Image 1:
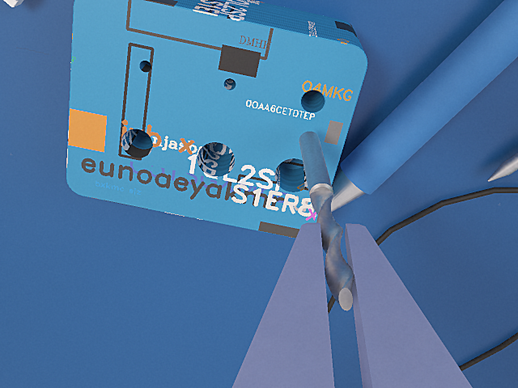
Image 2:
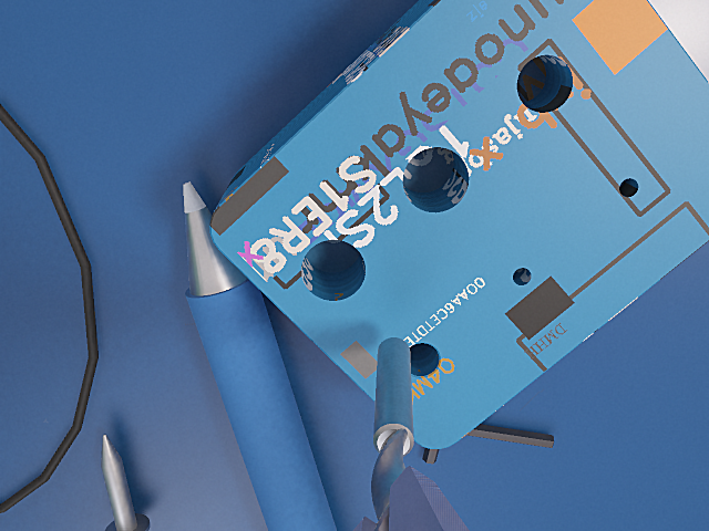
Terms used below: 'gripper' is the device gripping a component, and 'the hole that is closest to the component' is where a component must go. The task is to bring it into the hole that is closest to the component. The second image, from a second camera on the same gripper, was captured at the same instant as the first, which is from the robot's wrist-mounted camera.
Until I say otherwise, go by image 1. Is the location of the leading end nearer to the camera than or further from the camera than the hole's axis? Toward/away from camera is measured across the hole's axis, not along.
further
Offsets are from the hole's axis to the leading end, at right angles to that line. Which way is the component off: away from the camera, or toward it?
away
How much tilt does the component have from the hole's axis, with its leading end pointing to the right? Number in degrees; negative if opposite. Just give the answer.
-4
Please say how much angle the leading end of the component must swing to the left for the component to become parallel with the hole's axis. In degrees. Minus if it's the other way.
-4
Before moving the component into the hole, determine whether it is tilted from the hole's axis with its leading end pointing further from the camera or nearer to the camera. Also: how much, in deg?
4 degrees nearer
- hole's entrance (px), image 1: (312, 101)
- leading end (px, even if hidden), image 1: (308, 139)
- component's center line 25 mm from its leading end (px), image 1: (318, 180)
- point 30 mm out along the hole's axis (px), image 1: (316, 139)
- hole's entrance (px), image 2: (421, 360)
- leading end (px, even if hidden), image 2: (393, 350)
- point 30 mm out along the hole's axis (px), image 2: (443, 435)
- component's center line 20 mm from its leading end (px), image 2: (393, 402)
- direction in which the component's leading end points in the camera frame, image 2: [0.05, -0.33, 0.94]
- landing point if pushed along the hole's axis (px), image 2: (389, 332)
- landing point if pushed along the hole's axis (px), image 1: (308, 128)
